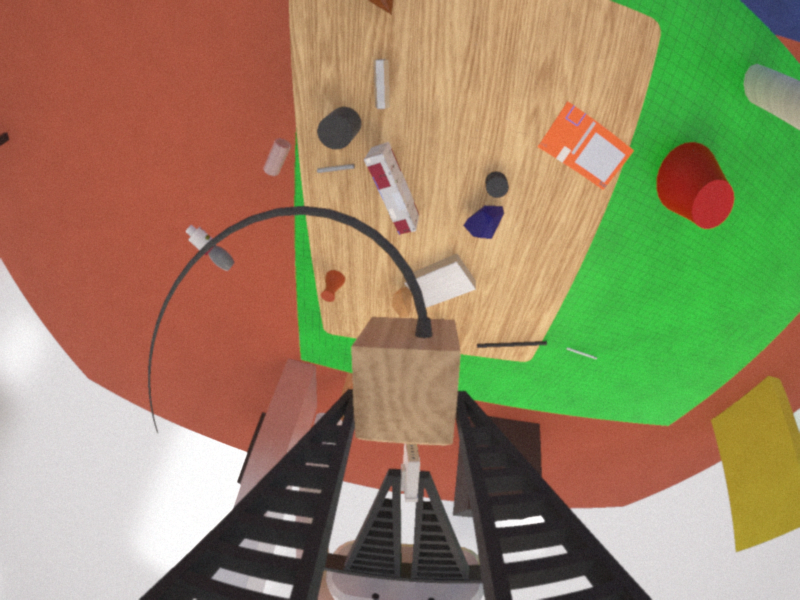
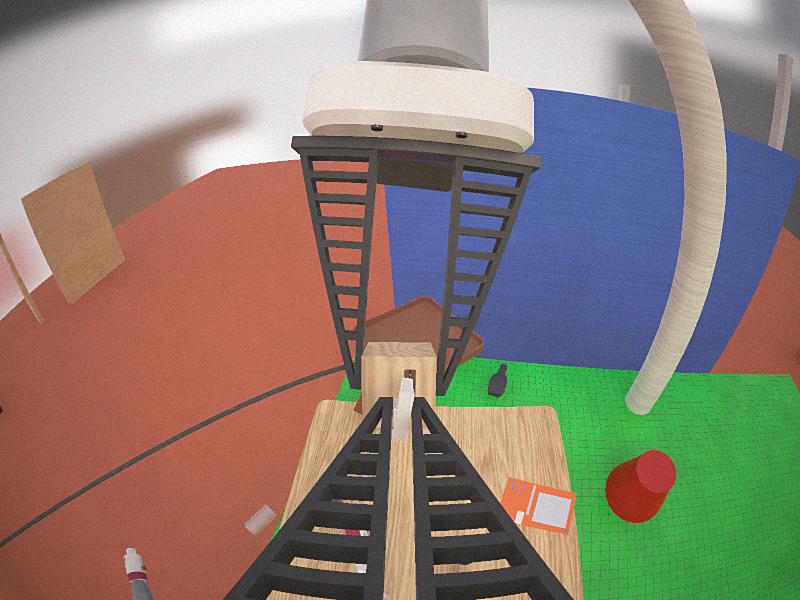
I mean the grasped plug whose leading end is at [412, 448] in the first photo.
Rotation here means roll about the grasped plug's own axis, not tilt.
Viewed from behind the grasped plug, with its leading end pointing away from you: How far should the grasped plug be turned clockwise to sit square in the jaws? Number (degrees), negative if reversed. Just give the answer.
-10
